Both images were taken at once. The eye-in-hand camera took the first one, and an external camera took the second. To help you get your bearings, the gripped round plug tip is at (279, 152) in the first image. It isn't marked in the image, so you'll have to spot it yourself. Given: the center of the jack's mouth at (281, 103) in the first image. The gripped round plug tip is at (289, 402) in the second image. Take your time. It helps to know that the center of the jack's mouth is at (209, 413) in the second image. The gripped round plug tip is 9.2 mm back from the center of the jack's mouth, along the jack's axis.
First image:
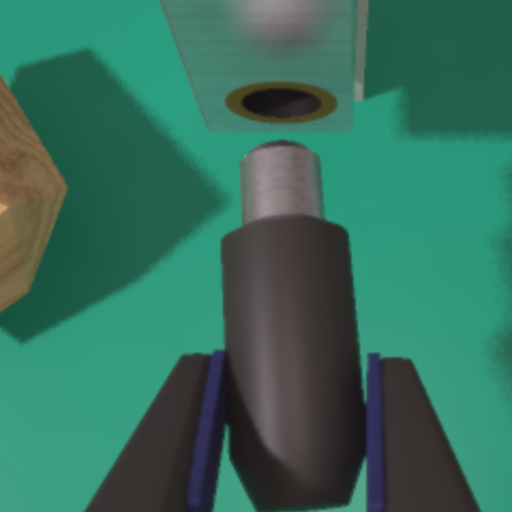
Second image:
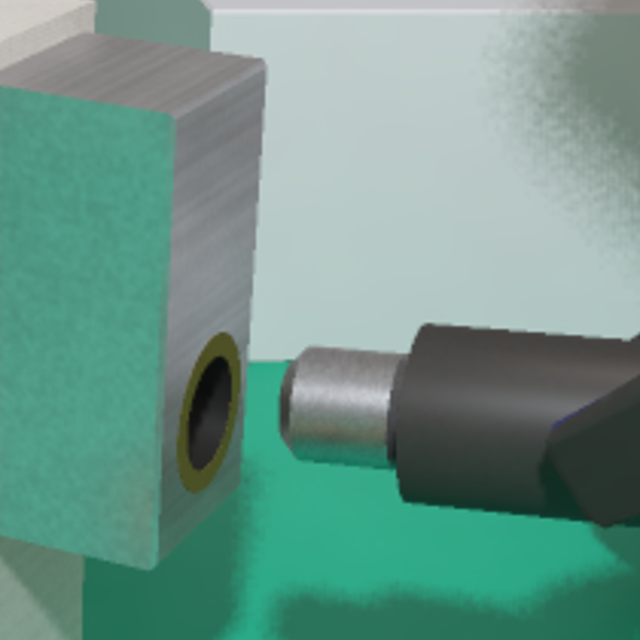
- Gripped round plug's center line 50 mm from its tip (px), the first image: (302, 503)
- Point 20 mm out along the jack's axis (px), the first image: (279, 227)
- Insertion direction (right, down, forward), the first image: [0.00, -0.95, 0.32]
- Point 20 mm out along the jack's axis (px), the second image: (382, 449)
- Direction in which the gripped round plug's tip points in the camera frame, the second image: [-0.95, -0.15, 0.29]
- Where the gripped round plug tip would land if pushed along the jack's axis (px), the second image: (210, 385)
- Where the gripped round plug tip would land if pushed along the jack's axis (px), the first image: (280, 95)

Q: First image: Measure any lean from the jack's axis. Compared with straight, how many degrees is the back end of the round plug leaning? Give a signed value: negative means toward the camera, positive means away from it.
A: -5°

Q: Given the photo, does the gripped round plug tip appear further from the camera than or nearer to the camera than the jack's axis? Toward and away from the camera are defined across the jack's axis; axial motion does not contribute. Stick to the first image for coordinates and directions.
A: Nearer

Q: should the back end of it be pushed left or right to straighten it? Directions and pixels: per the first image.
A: left

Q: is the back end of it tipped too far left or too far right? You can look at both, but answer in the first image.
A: right

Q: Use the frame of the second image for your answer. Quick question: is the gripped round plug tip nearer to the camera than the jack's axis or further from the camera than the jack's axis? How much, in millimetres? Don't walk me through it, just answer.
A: Nearer, 1.3 mm

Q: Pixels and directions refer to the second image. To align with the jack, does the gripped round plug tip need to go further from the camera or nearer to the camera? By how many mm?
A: Further, 1.3 mm
